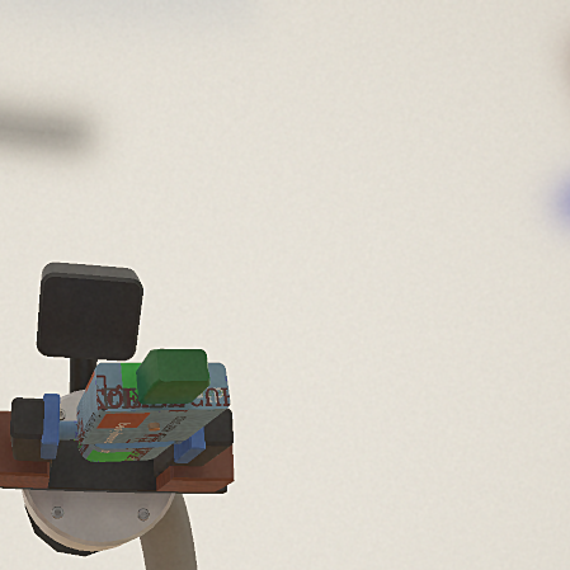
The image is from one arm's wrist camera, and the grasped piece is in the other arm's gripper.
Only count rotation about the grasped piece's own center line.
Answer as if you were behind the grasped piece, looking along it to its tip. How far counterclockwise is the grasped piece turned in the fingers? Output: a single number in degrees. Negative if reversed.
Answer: -5
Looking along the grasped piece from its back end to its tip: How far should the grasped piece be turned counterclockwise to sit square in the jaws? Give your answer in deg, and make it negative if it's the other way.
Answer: 5
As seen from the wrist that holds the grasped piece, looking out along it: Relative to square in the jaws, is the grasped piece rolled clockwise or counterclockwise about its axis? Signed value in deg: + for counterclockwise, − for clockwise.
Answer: -5
